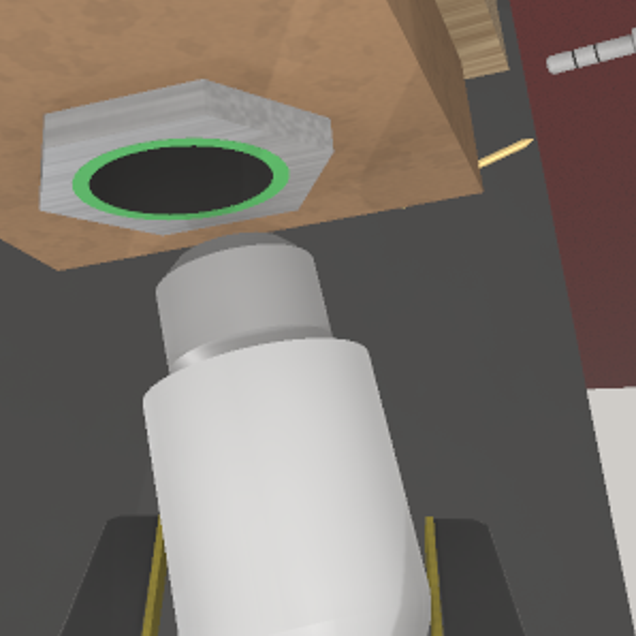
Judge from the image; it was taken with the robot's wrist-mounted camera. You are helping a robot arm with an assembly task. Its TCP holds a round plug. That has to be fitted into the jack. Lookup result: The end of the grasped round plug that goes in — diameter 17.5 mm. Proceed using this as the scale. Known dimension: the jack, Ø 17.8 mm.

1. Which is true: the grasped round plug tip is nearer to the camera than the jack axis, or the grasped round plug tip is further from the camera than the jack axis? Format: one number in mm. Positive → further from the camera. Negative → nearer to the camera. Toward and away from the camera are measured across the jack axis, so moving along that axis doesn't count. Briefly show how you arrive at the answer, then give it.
Leading end at (231, 256), jack at (181, 182)
Gap along the axis ≈ 2.1 mm
Pushed straight in, it lands at (229, 238)
Its miss has a component of 58.8 px further from the camera
Scale that way ≈ 3.37 px/mm
Offset = 58.8 / 3.37 = 17.4 mm
So: +17.4

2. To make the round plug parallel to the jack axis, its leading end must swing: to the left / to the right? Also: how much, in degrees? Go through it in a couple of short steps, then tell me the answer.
Leading end at (231, 256)
30 mm back along its center line: (290, 542)
If it were straight, that would be at (249, 551)
The difference has a component of 40.5 px to the right
At about 10.29 px/mm, that's 40.5 / 10.29 = 3.9 mm
Its tail end leans asin(3.9 / 30) = 7° that way, so its leading end points to the left
So: 7 degrees right

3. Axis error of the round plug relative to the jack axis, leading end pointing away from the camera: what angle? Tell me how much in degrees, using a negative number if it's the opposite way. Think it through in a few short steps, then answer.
If it were straight, the round plug would be seen about 72° from end-on
It's seen about 68° from end-on
Its tail end leans 72 - 68 = 4° nearer to the camera, so its leading end points further from the camera
So: +4
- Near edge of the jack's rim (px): (177, 145)
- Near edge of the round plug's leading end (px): (230, 234)
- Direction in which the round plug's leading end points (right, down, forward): [-0.21, -0.84, 0.51]
